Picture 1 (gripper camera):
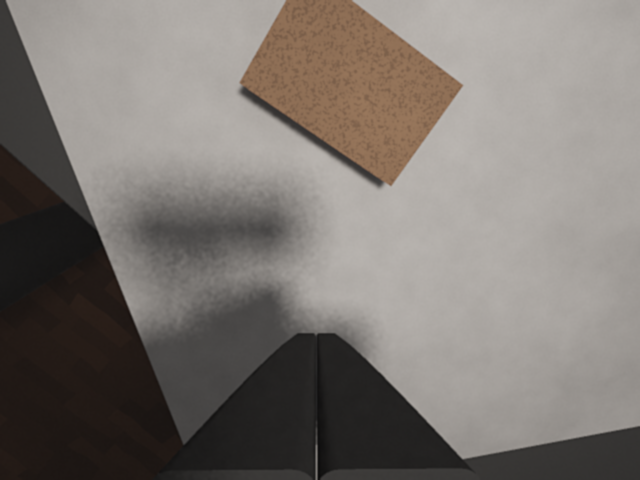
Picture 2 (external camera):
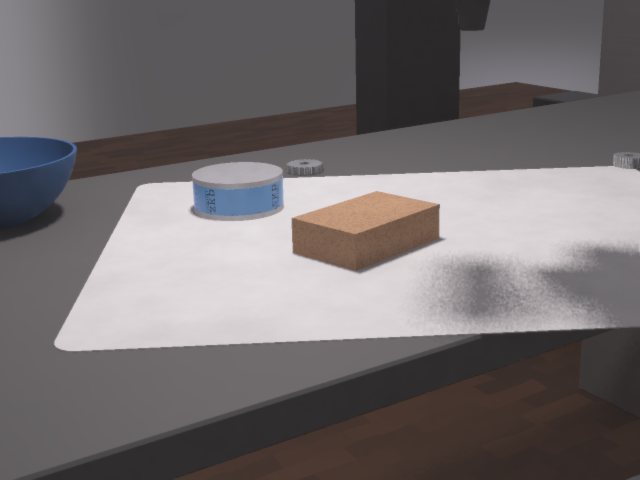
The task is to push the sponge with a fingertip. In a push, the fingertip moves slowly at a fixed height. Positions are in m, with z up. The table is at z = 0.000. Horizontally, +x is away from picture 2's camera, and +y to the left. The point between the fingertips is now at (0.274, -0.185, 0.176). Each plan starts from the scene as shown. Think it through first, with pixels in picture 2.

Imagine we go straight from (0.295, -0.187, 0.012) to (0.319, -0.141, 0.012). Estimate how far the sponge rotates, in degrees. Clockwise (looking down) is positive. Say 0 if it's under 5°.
Center of mass: (367, 228)
Path: (464, 234) to (406, 227)
Looking along the push, its line passes 0.025 m right of the center of mass.
Pushing on the right turns it counterclockwise.
Answer: -22

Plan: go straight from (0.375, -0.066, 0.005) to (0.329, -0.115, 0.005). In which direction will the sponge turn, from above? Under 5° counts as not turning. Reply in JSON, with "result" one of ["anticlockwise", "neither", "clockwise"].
Center of mass: (367, 228)
Path: (316, 217) to (374, 231)
Looking along the push, its line passes 0.020 m left of the center of mass.
Pushing on the left turns it clockwise.
Answer: {"result": "clockwise"}

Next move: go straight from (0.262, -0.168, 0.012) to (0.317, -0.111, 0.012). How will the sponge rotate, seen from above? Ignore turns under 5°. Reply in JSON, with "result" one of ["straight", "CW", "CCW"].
Center of mass: (367, 228)
Path: (447, 246) to (370, 227)
Looking along the push, its line passes 0.009 m right of the center of mass.
Pushing on the right turns it counterclockwise.
Answer: {"result": "CCW"}

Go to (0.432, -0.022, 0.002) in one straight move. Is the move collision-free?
Path of the gripper's tip: (472, 30) to (270, 205)
Height above the table: 0.176 m to 0.002 m
After 0.250 m, a finger hits the can at (281, 173).
Answer: No

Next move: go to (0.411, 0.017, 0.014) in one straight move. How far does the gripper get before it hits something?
Path of the gripper's tip: (472, 30) to (227, 199)
Height above the table: 0.176 m to 0.014 m
After 0.256 m, a finger hits the can at (245, 180).
Answer: About 0.256 m

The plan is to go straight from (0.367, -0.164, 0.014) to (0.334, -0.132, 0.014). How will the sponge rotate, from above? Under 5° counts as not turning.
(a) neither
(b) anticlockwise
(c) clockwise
Center of mass: (367, 228)
Path: (427, 207) to (394, 219)
The line of the push goes through the center of mass.
That leaves almost no lever to turn it.
Answer: a
